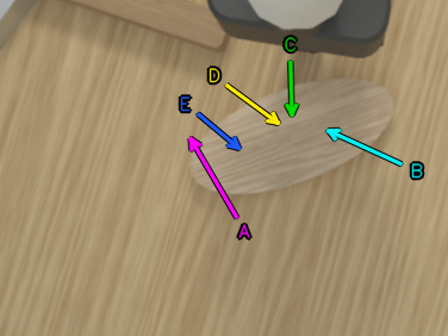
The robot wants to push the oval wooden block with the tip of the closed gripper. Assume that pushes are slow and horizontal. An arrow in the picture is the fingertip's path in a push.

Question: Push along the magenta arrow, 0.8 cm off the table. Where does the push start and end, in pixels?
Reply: From [236, 217] to [190, 139]

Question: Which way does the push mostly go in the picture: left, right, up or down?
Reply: up

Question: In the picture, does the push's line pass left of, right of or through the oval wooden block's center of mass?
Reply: Left of it

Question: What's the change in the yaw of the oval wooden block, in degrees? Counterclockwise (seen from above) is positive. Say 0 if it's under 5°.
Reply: -28
